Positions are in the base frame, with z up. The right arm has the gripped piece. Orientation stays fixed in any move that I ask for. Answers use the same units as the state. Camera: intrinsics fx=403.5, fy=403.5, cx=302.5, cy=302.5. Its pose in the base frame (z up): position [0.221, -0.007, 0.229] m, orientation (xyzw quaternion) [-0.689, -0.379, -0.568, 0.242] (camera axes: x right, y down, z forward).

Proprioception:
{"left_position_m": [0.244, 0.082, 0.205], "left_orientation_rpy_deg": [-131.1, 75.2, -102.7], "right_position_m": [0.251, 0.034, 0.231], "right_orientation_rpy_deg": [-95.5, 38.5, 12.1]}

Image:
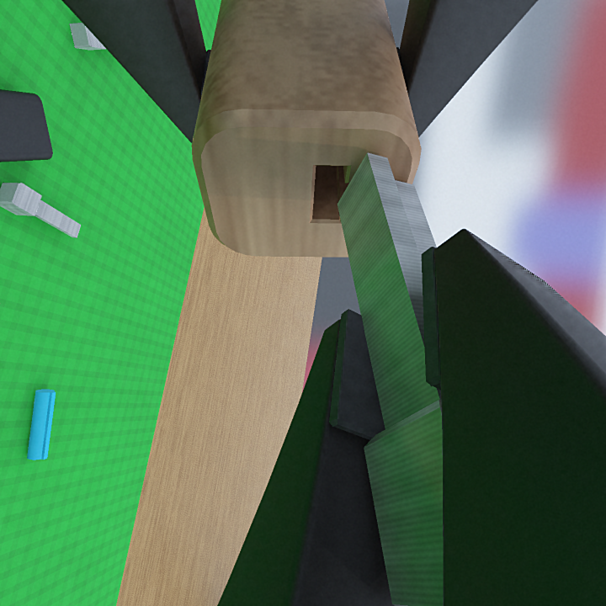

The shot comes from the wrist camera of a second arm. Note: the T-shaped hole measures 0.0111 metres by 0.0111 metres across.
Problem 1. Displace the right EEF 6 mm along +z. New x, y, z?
[0.251, 0.034, 0.237]
